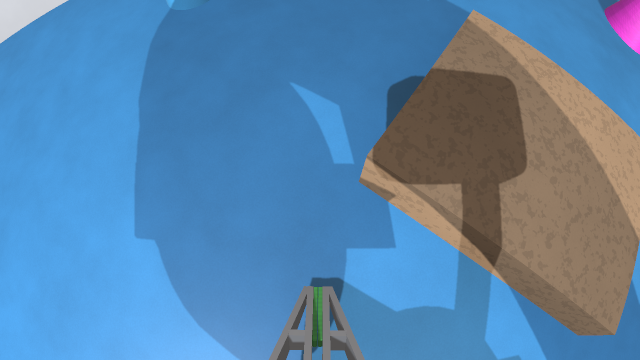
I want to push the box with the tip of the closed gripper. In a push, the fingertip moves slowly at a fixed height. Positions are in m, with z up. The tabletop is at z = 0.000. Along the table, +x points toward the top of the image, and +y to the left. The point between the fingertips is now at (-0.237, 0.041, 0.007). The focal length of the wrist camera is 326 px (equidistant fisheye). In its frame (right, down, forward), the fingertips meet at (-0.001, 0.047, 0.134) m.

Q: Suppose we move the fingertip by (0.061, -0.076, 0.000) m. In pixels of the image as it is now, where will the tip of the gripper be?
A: (464, 161)

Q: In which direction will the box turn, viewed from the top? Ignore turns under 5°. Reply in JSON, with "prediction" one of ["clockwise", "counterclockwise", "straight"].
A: {"prediction": "clockwise"}

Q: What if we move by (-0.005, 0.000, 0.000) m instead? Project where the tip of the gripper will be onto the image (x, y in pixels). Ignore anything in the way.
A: (318, 301)

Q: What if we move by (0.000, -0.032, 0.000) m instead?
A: (391, 288)
